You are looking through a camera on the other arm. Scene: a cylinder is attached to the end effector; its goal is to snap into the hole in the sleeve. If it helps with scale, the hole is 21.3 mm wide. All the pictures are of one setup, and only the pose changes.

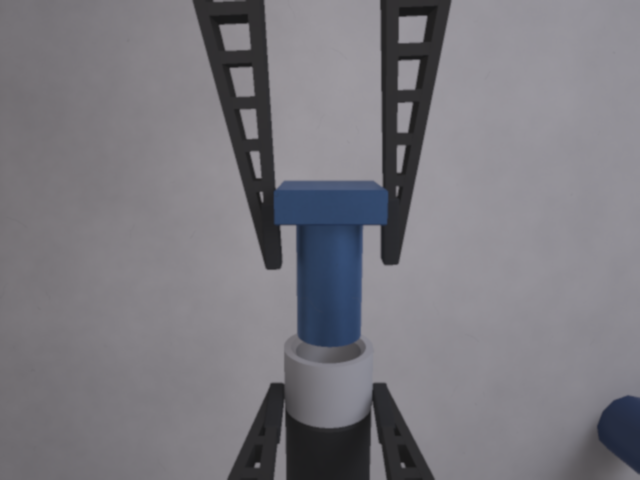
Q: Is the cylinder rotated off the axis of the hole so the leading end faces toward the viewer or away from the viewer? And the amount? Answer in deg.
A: 0°

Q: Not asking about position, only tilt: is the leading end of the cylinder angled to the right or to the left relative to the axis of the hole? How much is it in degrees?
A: 0°

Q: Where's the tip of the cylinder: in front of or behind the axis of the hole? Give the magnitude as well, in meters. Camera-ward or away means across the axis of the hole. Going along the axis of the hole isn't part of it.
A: 0.002 m in front

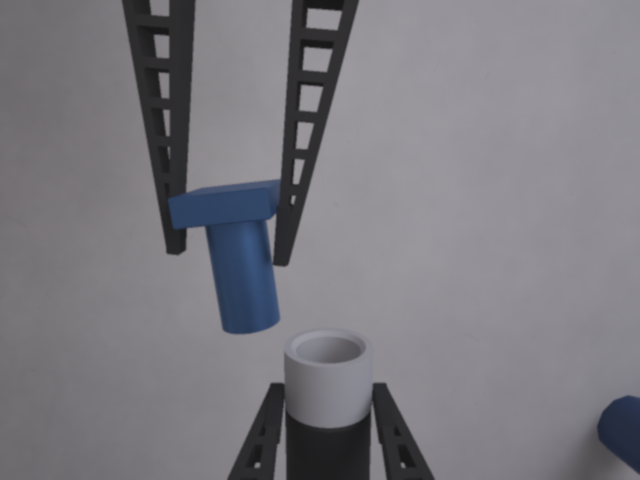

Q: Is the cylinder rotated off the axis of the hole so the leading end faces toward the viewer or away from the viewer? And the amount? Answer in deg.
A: 1° toward

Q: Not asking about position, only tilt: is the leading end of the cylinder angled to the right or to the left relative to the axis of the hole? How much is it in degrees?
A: 7° right

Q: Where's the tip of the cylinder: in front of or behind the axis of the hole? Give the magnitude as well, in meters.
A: 0.014 m behind

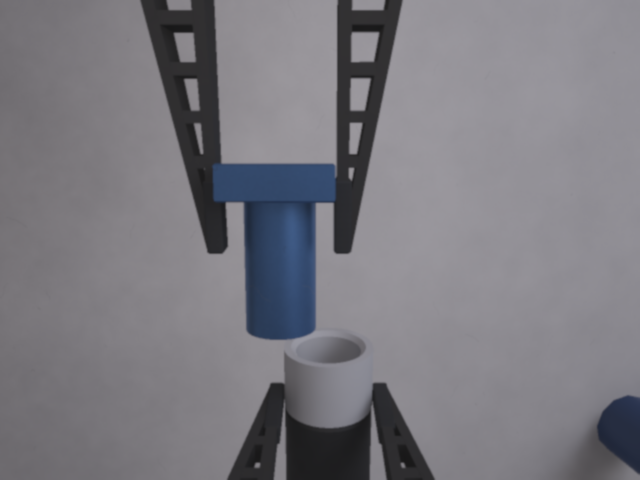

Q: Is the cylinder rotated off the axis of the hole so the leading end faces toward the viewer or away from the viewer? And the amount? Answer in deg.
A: 4° toward

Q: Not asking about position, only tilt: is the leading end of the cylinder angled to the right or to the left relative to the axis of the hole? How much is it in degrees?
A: 0°

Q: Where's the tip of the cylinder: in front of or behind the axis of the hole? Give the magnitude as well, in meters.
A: 0.012 m in front

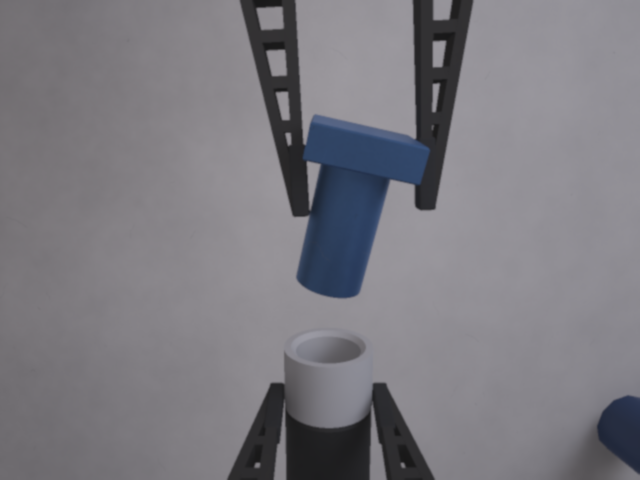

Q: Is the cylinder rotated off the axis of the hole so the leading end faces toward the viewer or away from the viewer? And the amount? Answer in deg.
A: 7° away

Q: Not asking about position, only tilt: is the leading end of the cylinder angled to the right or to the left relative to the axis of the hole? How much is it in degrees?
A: 12° left

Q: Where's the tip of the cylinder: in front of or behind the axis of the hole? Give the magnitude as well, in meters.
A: 0.003 m in front

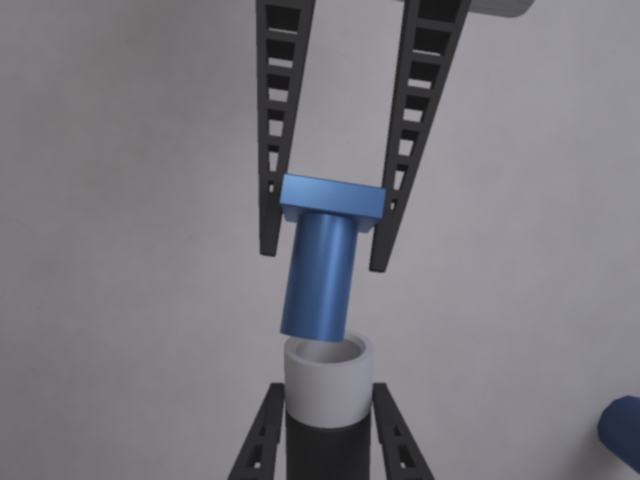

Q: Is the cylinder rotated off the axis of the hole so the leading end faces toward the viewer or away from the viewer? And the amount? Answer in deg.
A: 20° toward

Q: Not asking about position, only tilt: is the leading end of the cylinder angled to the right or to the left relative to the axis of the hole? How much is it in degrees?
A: 8° left

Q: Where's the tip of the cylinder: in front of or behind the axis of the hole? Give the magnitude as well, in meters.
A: 0.004 m in front

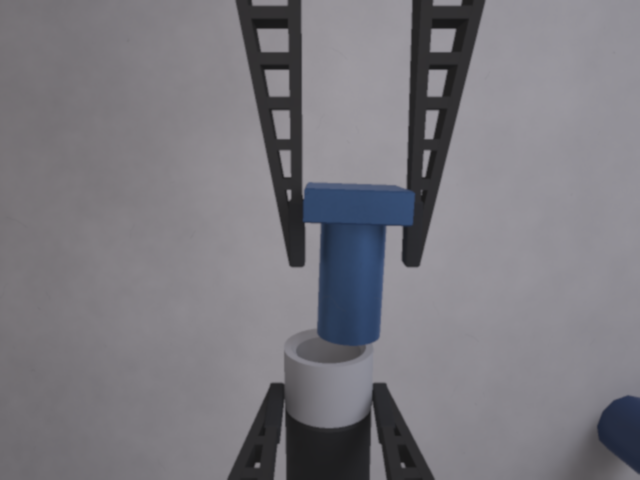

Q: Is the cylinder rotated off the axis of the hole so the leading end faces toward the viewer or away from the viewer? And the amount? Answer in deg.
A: 2° toward

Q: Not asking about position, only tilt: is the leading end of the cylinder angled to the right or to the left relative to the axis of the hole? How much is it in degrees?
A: 2° left
